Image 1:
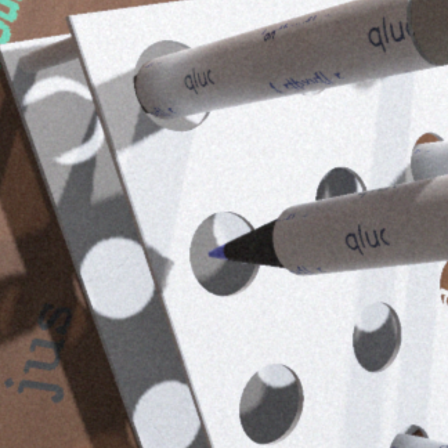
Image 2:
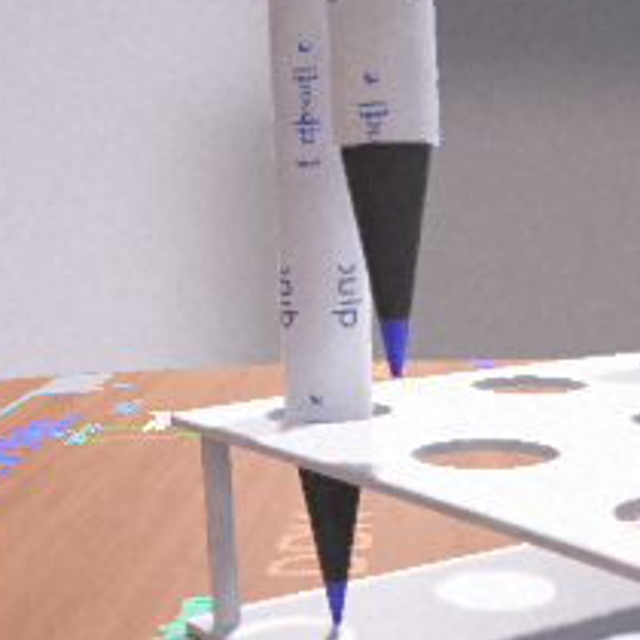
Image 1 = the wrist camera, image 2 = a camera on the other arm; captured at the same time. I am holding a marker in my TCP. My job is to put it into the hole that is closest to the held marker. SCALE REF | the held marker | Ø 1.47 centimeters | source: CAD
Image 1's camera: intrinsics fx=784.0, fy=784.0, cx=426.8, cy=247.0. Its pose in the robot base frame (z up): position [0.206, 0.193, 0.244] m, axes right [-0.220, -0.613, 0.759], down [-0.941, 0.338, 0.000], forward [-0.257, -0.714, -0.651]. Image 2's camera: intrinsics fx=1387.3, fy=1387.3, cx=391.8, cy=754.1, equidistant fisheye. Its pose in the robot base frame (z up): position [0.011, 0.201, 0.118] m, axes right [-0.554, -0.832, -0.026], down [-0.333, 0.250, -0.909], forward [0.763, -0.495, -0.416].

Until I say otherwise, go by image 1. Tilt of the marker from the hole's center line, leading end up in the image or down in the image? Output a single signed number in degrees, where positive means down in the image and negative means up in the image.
5.4
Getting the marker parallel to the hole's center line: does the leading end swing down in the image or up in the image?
Up
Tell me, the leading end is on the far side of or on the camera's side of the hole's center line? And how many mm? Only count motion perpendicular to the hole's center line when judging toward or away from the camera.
Camera's side, 13 mm
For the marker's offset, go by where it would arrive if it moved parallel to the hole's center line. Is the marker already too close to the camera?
Yes
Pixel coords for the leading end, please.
(210, 254)
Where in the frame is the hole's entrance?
(227, 254)
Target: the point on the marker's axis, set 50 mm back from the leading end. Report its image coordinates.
(363, 230)
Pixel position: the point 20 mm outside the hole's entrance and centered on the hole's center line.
(277, 254)
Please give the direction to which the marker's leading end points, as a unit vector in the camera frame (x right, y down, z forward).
[-0.76, 0.09, 0.65]
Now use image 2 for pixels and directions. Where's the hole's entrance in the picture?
(485, 452)
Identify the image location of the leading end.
(396, 377)
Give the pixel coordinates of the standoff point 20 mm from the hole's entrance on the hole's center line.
(483, 313)
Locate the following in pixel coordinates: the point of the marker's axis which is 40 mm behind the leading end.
(383, 90)
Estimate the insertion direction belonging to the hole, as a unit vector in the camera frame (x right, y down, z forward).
[0.03, 0.91, 0.42]
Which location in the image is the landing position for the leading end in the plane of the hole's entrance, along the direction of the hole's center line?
(398, 459)
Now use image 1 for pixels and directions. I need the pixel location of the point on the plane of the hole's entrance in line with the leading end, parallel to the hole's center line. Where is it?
(182, 253)
